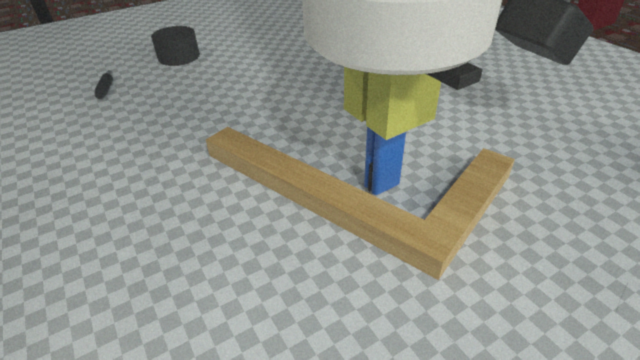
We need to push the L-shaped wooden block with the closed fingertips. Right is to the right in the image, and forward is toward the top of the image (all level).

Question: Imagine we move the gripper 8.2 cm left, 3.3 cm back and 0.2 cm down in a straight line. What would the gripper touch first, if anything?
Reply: The L-shaped wooden block
